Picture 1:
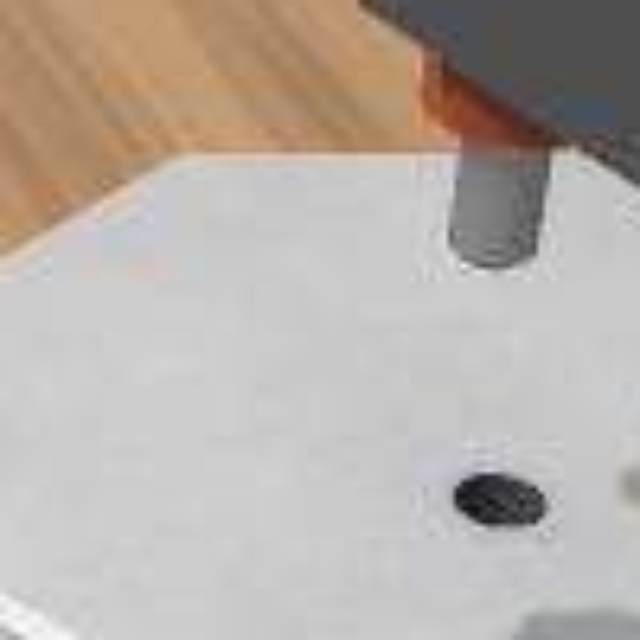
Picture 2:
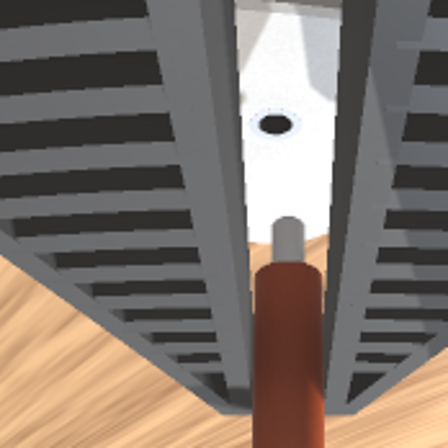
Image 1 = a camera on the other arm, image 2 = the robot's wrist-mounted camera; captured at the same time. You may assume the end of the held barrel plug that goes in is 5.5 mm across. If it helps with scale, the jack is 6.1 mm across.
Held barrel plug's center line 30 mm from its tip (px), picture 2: (288,383)
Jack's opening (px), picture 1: (499,501)
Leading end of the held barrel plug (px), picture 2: (288,222)
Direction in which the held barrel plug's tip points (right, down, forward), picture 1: [0.02, 0.83, 0.55]
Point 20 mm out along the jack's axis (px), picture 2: (274,216)
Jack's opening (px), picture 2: (275,124)
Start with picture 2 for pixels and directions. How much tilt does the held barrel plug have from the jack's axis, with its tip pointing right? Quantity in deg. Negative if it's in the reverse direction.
0
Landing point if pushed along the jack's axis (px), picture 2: (288,131)
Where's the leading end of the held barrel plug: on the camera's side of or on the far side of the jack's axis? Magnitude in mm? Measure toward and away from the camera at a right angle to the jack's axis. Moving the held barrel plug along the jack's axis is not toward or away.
Far side, 2 mm
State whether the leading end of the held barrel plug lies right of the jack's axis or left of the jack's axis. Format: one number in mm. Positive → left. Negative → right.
-2
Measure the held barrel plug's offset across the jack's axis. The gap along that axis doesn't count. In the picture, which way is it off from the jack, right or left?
right
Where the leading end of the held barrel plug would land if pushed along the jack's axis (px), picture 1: (454,506)
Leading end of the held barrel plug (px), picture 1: (491,253)
